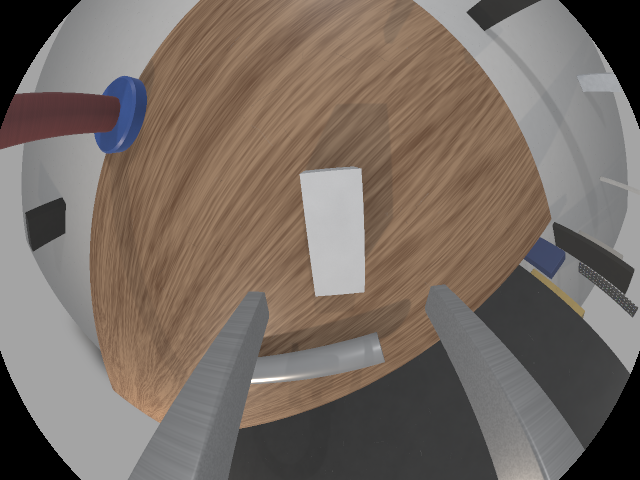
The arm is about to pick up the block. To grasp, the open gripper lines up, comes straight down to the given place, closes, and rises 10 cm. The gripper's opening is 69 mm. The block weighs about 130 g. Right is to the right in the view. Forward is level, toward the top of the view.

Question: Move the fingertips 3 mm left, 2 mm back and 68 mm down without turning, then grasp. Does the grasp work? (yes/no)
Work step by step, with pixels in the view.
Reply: Open fingertips: [285, 243] and [383, 241]
Their height above the table: 39 mm
Way in: clear.
Between the pads: nothing. They close 3 mm short of it.
Answer: no
